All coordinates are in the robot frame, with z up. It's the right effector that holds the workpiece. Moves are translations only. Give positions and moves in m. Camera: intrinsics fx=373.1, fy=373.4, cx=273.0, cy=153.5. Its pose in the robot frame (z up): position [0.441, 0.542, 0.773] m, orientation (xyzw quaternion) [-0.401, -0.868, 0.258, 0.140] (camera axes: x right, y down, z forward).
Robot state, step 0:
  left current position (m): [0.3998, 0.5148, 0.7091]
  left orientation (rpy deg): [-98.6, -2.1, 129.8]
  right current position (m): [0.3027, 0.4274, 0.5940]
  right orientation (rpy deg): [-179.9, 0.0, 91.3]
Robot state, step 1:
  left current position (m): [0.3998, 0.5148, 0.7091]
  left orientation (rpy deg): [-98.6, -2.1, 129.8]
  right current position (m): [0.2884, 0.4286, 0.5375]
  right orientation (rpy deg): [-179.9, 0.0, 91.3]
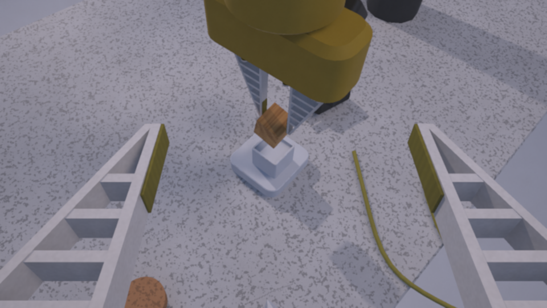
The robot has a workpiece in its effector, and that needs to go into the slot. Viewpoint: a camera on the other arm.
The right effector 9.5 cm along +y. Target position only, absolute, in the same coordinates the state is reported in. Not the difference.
[0.2884, 0.5236, 0.5375]
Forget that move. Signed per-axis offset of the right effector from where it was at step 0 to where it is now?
[-0.0143, 0.0012, -0.0565]
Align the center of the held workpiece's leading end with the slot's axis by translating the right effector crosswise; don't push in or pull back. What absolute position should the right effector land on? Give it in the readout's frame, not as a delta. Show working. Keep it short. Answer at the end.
Now at [0.2884, 0.4286, 0.5375]
Move by [-0.0039, -0.0004, 0.0000]
x: 0.2884 - 0.0039 = 0.2845
y: 0.4286 - 0.0004 = 0.4282
z: 0.5375 + 0.0000 = 0.5375
Answer: [0.2845, 0.4282, 0.5375]
